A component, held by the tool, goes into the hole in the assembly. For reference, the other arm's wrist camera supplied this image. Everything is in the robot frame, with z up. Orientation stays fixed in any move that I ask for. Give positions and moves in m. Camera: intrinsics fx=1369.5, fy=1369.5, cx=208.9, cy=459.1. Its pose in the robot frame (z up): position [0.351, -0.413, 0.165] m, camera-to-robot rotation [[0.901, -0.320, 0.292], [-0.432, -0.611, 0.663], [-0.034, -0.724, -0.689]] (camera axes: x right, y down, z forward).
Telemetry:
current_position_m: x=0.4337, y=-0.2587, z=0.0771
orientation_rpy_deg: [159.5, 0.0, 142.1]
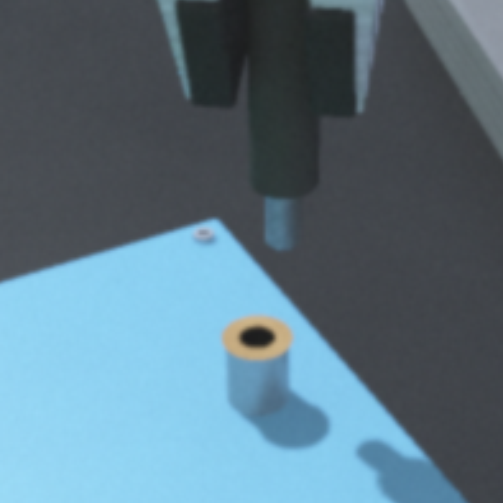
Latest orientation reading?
[159.5, 0.0, 142.1]
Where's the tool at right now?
x=0.4337, y=-0.2587, z=0.0771
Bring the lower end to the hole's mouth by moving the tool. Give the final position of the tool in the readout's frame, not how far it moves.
x=0.4284, y=-0.2599, z=0.0618
